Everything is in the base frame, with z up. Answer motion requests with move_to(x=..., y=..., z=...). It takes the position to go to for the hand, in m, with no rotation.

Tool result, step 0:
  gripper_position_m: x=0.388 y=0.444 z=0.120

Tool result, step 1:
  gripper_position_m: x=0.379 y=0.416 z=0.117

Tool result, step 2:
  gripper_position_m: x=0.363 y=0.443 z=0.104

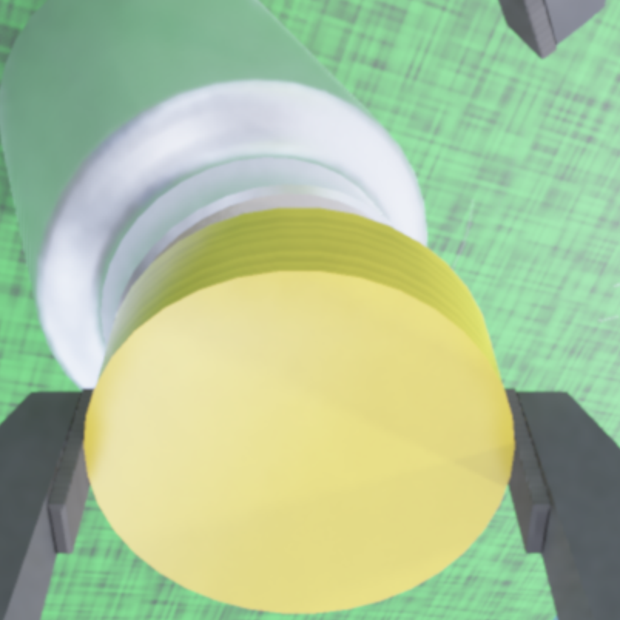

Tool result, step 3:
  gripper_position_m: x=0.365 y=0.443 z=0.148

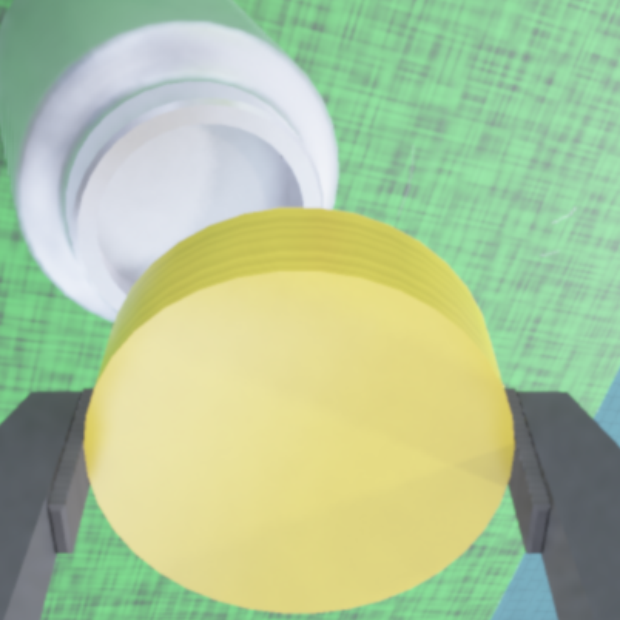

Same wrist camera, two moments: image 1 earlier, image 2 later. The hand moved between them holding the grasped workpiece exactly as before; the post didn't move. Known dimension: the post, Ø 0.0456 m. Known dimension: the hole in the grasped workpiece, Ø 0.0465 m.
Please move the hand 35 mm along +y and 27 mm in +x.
move_to(x=0.392, y=0.478, z=0.148)

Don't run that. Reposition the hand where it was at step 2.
move_to(x=0.363, y=0.443, z=0.104)
